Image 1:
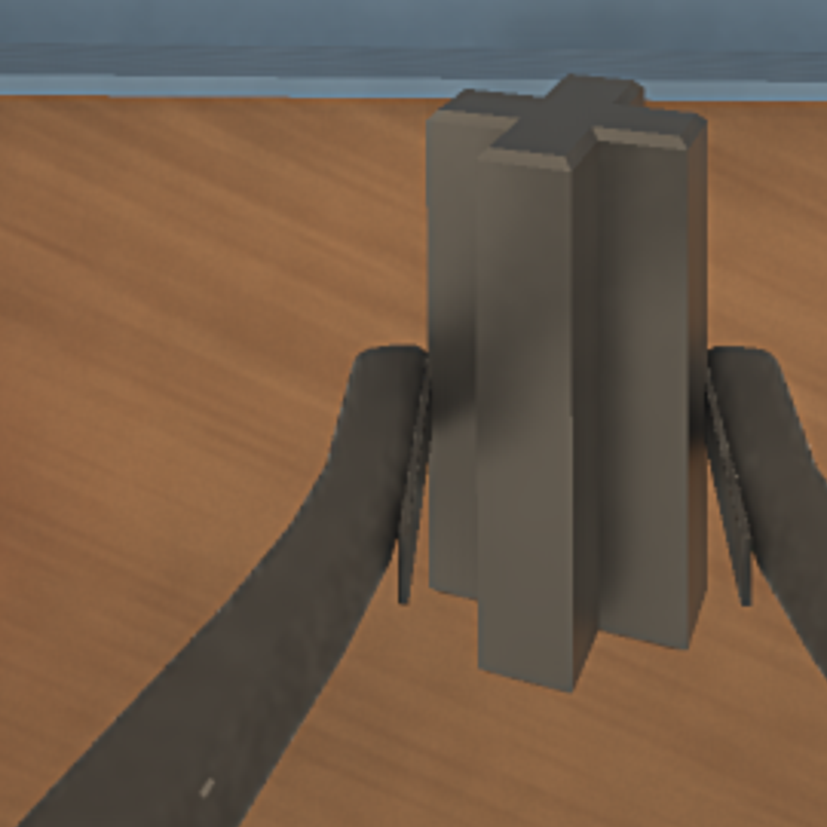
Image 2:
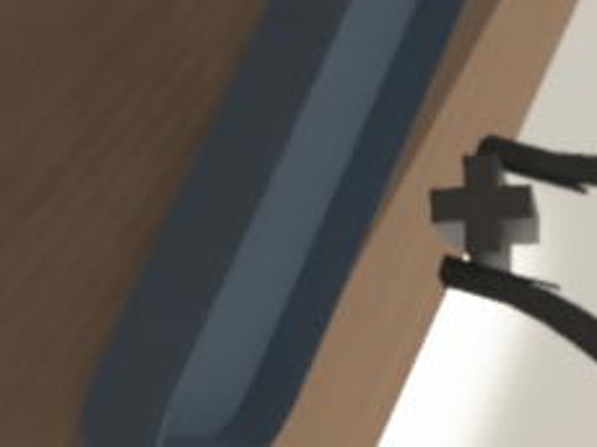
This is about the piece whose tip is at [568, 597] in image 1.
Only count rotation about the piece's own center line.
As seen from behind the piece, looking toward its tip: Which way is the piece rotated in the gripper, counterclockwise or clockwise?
Clockwise

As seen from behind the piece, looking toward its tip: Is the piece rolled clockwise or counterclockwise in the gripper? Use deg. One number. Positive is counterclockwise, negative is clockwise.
-18.7
